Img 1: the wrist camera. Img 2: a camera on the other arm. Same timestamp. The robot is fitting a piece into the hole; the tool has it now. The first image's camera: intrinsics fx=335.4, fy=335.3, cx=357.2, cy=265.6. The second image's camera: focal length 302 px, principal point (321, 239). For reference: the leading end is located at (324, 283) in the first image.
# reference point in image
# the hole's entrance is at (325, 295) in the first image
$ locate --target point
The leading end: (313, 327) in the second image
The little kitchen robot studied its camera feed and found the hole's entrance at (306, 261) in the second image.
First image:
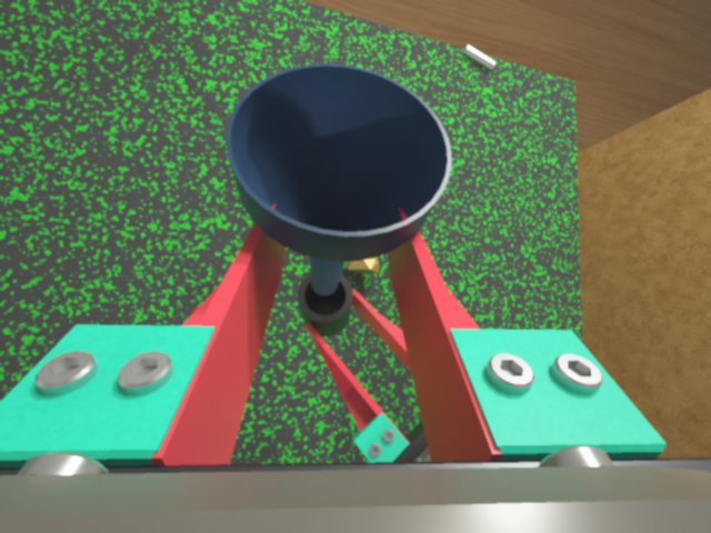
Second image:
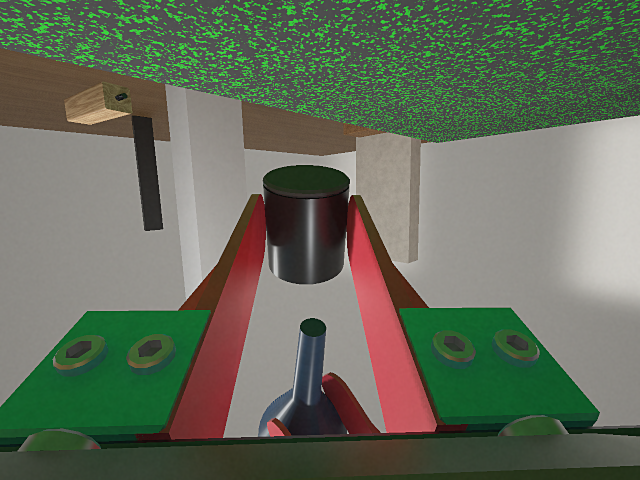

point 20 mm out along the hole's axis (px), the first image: (324, 279)
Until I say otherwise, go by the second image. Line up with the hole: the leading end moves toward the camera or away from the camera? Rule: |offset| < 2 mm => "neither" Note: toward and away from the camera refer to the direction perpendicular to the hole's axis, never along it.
away
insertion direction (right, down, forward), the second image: [0.03, -0.87, -0.49]
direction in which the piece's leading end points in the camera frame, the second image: [0.09, -0.89, -0.45]
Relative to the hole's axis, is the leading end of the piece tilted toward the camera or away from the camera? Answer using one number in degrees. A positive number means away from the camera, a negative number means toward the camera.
2
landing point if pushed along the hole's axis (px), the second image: (314, 267)
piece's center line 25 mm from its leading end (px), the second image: (308, 371)
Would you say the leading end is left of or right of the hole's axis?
right
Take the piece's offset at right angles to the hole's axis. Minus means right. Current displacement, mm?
-3 mm
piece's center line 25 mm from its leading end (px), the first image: (328, 255)
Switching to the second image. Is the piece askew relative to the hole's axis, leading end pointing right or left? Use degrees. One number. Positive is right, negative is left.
4
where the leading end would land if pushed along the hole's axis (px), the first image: (326, 304)
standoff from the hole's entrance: 28 mm
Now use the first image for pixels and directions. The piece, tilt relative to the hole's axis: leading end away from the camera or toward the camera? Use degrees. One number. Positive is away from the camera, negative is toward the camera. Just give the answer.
0
